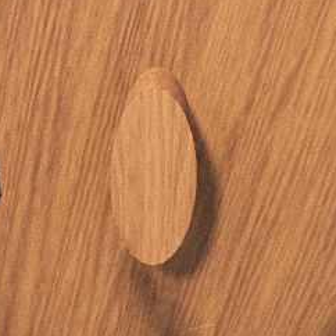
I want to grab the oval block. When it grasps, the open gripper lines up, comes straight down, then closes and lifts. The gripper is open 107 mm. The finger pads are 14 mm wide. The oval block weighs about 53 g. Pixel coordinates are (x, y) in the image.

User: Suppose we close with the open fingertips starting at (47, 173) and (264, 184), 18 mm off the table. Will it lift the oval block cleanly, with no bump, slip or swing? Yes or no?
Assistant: Yes
